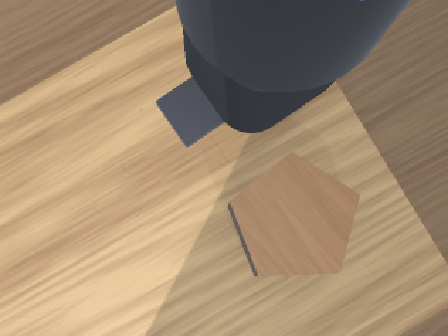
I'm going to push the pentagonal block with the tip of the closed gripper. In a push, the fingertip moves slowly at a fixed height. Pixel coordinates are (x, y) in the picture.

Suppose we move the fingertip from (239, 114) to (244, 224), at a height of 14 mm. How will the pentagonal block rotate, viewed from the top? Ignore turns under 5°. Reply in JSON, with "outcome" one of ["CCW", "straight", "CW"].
{"outcome": "CCW"}
